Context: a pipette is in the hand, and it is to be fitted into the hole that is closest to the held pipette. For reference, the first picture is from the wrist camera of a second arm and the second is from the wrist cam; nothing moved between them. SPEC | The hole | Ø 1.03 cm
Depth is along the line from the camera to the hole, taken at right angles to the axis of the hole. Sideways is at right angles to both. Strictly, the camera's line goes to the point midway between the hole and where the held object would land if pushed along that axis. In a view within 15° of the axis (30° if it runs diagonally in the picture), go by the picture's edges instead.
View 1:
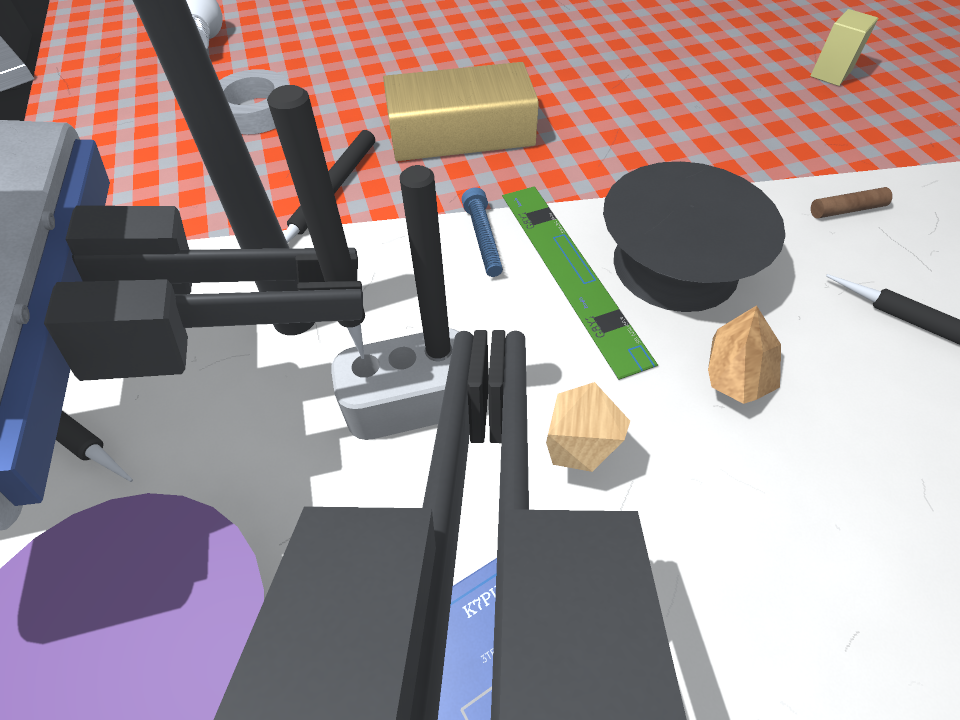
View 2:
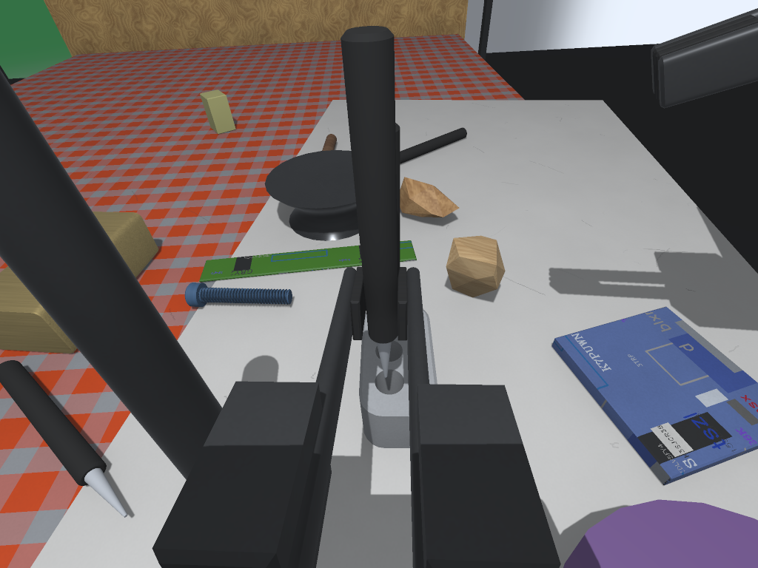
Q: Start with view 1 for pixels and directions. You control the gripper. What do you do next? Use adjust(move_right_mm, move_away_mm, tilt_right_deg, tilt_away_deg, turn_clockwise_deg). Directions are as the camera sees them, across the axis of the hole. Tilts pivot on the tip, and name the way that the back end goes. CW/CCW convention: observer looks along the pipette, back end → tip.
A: adjust(0.0, -1.2, -1, 0, 0)
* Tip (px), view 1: (363, 357)
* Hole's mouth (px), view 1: (365, 365)
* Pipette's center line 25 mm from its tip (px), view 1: (350, 313)
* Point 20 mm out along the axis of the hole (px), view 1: (355, 332)
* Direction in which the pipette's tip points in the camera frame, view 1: [0.00, 0.59, 0.81]
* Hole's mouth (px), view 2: (389, 381)
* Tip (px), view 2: (385, 376)
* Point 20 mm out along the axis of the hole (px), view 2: (388, 345)
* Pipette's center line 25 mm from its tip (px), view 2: (383, 327)
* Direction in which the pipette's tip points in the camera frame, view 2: [0.04, 0.74, 0.67]
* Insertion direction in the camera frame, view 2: [0.04, 0.74, 0.68]
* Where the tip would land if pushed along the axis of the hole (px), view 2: (386, 382)
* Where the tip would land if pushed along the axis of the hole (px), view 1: (364, 363)
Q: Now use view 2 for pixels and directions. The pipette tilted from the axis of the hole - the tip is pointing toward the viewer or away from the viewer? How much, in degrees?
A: 0 degrees
